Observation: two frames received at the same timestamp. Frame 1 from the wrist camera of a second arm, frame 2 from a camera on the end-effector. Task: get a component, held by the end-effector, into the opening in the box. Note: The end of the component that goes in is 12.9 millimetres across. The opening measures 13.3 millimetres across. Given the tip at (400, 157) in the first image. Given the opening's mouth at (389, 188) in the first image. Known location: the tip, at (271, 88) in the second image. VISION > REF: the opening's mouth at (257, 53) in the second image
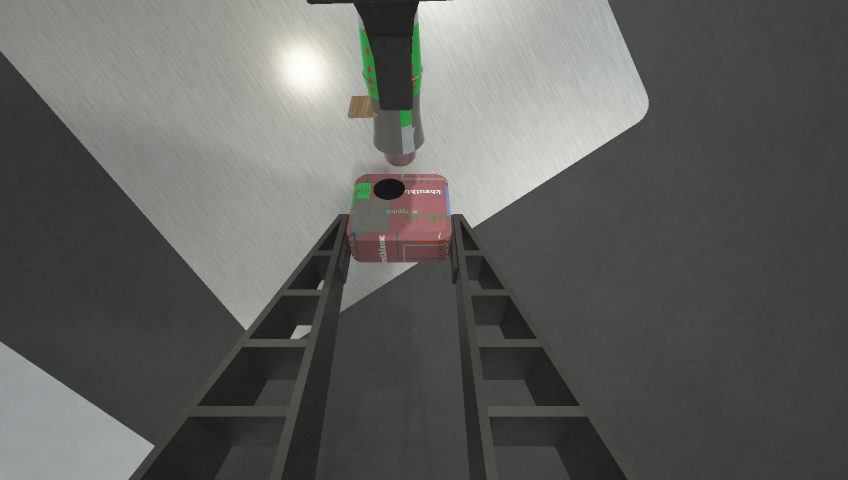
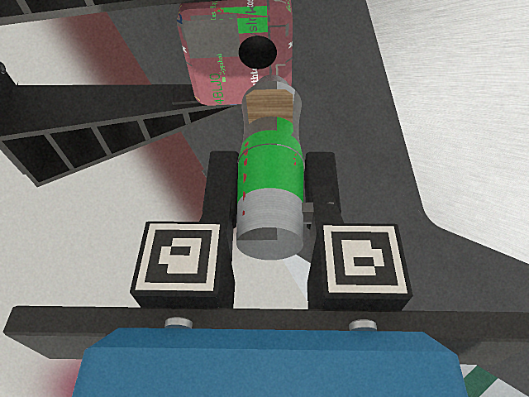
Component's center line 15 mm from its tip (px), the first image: (397, 124)
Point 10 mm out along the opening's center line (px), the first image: (387, 169)
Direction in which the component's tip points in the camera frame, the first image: [0.03, 0.63, 0.77]
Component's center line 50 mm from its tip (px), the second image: (270, 211)
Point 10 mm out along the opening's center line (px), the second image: (257, 72)
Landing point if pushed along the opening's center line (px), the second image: (271, 64)
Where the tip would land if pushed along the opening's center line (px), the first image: (401, 181)

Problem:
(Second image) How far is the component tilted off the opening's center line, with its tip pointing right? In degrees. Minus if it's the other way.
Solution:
2

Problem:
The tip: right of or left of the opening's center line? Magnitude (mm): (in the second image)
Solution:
Right, 5 mm

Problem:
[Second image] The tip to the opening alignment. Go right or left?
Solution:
Left

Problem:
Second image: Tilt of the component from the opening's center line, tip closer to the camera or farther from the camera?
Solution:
Farther

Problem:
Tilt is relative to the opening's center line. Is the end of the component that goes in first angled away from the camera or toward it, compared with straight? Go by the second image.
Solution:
away

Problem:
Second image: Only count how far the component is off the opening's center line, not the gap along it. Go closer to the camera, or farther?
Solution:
Closer.

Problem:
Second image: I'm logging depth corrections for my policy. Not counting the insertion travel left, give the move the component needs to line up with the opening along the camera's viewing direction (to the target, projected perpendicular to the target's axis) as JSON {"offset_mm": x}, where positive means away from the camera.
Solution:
{"offset_mm": -5}

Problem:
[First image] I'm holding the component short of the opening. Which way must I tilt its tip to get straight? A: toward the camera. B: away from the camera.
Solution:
A

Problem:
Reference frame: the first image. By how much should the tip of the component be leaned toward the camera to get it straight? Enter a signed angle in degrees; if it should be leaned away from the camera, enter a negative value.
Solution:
2°

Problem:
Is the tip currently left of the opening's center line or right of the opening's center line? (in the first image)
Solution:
Right

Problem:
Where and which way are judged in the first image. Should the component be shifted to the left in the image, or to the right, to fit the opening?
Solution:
It should be shifted to the left.
